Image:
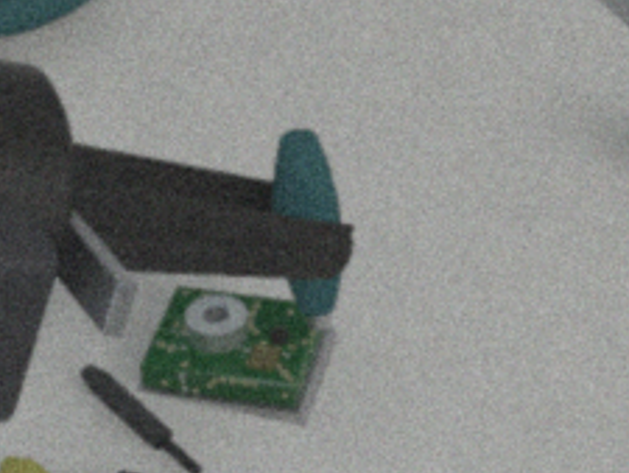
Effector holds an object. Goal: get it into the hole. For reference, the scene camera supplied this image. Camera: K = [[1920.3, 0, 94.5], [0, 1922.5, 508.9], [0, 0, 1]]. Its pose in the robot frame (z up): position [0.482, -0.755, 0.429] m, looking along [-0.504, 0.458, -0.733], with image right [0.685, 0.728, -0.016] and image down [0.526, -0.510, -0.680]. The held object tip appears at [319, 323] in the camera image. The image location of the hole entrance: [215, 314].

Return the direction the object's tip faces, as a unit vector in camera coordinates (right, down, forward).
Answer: [0.17, 0.74, 0.65]

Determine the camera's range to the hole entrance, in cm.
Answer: 62.0 cm

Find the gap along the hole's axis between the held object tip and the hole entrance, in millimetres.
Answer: 0.8 mm

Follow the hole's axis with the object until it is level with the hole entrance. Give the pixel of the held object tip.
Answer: [319, 325]

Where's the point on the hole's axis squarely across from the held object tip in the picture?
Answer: [215, 312]

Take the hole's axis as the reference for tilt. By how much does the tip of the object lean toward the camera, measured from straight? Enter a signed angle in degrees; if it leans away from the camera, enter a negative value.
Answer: 4°

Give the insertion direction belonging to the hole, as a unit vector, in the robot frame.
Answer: [0.08, 0.04, -1.00]

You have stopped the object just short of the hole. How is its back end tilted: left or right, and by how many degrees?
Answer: Left, 4°

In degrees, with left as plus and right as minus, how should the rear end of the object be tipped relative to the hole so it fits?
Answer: -4°

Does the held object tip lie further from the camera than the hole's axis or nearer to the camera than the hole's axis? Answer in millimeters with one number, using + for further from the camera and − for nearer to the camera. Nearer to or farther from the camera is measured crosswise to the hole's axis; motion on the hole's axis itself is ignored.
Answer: -8.6

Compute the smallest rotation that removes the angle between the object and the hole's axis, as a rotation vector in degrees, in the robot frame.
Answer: [0, 6, 0]

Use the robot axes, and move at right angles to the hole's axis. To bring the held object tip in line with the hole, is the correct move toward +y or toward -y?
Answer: -y

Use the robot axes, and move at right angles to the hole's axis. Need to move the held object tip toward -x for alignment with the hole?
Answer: yes
